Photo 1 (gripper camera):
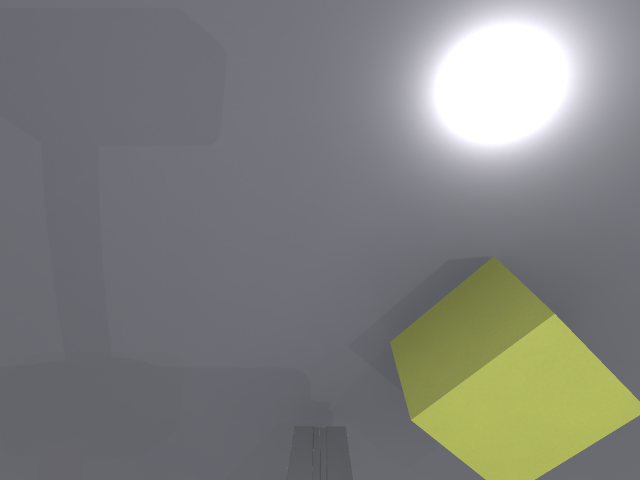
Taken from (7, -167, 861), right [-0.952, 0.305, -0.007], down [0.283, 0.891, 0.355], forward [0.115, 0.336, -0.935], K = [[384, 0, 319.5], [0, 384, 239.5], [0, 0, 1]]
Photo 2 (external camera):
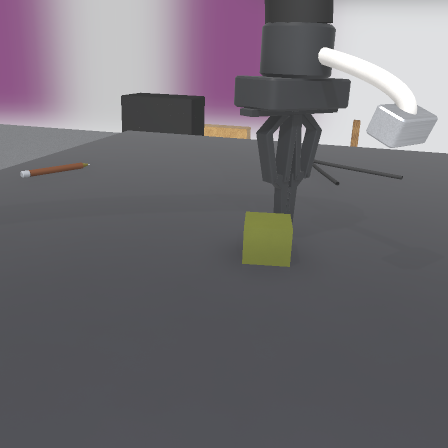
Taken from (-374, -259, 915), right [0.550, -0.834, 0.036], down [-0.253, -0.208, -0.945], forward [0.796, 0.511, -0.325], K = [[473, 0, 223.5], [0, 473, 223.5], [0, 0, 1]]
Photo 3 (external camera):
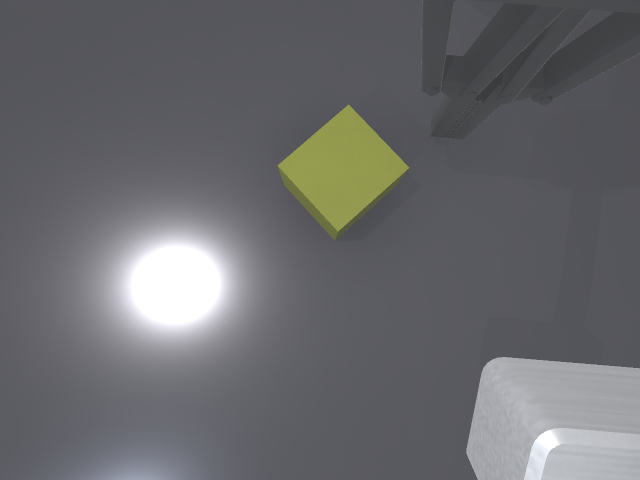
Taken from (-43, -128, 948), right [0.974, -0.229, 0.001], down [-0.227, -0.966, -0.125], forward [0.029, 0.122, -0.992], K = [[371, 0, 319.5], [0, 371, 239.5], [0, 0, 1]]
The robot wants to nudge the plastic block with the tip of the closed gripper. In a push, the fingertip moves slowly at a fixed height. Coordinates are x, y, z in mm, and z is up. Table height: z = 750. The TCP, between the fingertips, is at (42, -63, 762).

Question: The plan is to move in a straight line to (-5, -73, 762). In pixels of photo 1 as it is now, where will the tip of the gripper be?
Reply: (449, 382)

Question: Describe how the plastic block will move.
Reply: It slides along with almost no turn.
